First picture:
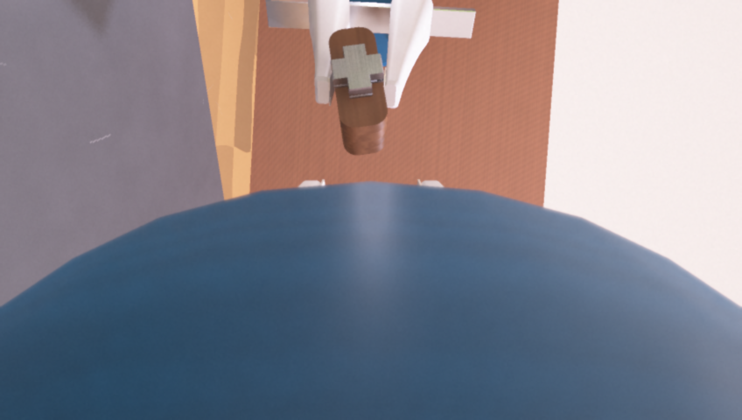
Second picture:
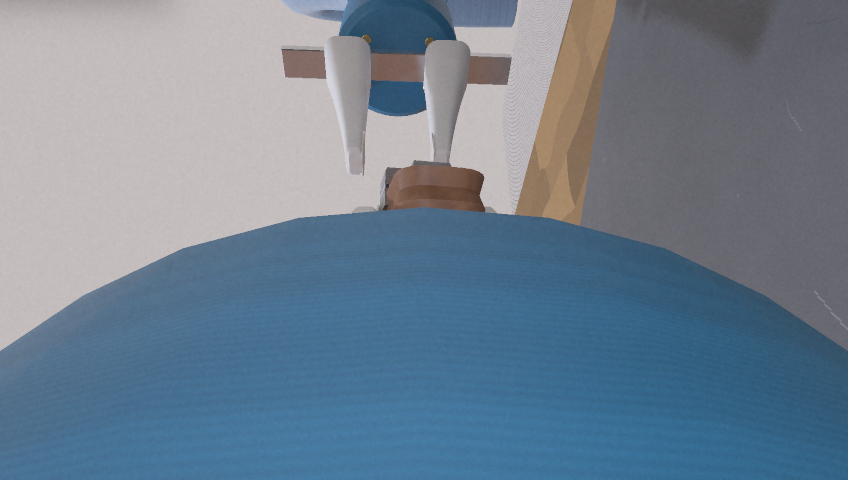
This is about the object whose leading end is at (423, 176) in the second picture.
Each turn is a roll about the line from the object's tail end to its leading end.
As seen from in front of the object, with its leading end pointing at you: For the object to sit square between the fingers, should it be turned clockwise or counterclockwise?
clockwise
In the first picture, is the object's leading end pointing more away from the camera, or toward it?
toward
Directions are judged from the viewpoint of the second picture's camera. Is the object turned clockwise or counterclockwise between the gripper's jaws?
clockwise
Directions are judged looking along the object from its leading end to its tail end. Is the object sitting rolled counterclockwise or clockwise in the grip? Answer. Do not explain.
counterclockwise
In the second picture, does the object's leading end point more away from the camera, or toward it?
away
